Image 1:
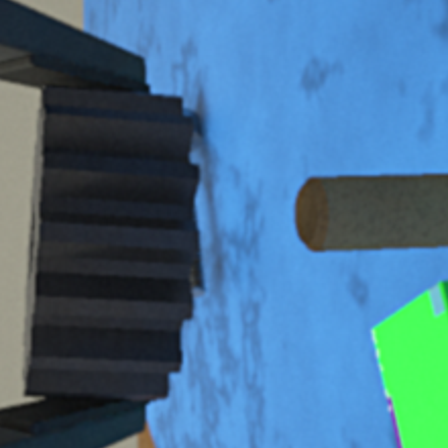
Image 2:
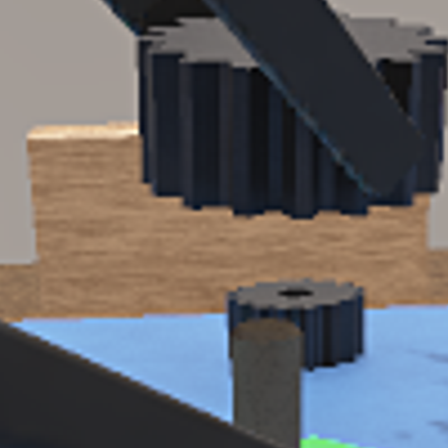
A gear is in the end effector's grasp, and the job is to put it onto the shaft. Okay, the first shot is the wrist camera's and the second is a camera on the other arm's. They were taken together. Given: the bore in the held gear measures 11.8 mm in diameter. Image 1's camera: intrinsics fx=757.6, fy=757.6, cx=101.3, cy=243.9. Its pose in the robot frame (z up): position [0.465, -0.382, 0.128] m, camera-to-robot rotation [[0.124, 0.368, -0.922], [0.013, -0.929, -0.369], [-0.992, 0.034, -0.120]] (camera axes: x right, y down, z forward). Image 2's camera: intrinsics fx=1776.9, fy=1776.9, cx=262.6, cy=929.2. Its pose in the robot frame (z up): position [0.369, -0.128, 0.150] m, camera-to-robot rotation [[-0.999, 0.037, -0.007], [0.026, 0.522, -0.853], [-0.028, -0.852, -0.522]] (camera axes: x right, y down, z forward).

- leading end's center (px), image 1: (162, 248)
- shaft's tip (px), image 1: (305, 214)
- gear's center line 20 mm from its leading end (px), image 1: (32, 240)
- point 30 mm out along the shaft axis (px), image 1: (105, 220)
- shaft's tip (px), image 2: (265, 325)
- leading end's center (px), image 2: (291, 179)
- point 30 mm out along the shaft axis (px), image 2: (260, 119)
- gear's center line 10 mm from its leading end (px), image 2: (292, 110)
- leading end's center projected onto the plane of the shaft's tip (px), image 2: (294, 315)
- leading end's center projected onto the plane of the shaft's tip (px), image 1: (289, 243)
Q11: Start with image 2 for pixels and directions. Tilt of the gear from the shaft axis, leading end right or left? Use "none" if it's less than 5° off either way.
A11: none
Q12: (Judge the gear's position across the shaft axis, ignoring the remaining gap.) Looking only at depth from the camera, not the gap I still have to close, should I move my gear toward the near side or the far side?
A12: Toward the near side.
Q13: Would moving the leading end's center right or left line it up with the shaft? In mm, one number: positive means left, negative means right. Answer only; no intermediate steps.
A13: 4.6
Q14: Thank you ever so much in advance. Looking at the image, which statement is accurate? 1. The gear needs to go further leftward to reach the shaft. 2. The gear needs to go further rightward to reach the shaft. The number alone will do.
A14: 1
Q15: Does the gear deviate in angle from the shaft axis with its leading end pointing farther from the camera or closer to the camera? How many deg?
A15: farther, 5°
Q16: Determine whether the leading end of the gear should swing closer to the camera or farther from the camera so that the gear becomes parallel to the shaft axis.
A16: closer
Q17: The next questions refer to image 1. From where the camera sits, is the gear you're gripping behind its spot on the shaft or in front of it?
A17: Behind
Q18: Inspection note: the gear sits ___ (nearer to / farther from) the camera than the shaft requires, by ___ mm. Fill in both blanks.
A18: Farther from, 6.8 mm
